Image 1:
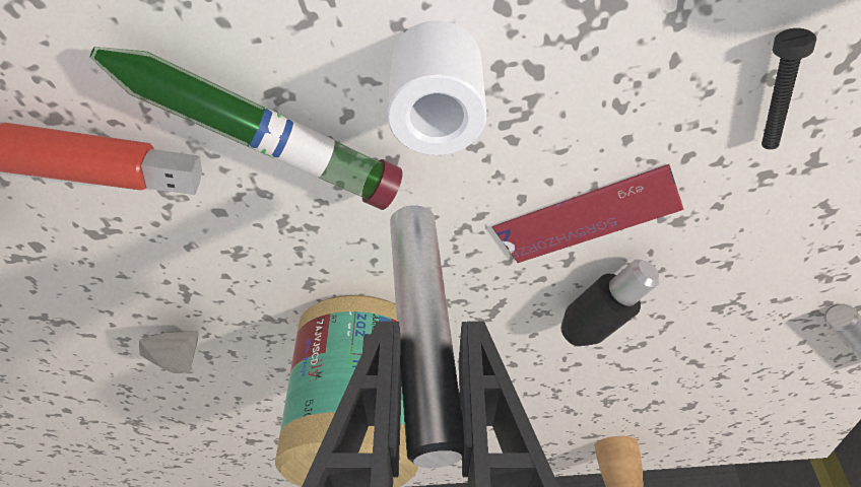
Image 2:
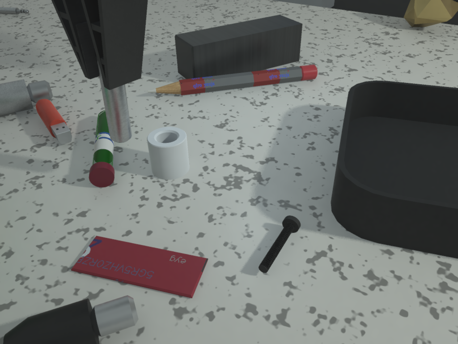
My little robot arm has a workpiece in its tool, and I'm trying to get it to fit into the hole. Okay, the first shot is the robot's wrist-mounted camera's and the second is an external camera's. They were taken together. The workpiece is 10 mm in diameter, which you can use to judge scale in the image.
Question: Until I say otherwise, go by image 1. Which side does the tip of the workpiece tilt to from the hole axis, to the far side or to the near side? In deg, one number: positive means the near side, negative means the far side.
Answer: 1

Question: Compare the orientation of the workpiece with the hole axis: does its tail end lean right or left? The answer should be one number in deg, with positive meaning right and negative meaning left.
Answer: 6

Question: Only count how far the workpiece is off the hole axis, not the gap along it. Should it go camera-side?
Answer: Yes.

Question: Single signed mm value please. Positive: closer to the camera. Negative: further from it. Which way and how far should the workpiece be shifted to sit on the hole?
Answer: 22

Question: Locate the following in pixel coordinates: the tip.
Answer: (412, 217)

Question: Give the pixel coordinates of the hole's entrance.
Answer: (436, 118)

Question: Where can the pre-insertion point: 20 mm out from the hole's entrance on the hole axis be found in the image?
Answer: (437, 189)

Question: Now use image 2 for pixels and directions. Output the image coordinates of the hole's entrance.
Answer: (166, 136)

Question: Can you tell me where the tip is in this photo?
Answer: (121, 137)

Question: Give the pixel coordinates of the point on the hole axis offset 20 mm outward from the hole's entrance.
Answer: (162, 100)

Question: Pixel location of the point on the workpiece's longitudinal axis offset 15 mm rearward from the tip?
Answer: (117, 110)

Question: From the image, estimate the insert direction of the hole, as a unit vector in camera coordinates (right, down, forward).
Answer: [0.02, 0.81, 0.59]

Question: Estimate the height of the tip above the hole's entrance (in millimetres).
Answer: 7

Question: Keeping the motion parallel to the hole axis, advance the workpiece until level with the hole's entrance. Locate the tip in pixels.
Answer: (123, 149)

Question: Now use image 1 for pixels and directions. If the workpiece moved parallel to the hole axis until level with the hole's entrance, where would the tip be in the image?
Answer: (412, 195)

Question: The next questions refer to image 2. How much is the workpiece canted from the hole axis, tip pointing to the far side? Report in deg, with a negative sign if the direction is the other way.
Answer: 5
